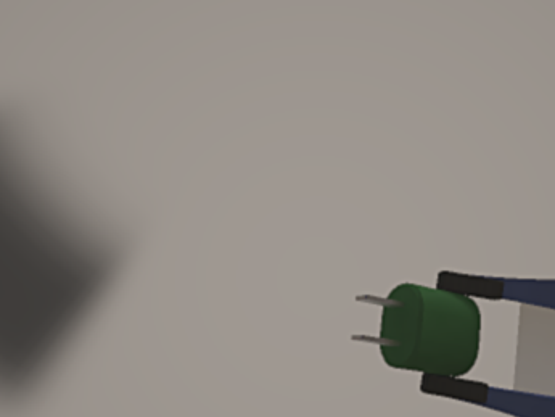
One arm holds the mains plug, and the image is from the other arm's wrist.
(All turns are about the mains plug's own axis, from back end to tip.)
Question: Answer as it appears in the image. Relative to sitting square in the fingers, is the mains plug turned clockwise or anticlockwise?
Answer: anticlockwise
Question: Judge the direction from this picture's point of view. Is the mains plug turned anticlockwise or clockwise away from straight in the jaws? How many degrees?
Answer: 6.7 degrees anticlockwise
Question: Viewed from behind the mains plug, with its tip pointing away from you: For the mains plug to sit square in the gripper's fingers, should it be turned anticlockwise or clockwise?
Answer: anticlockwise
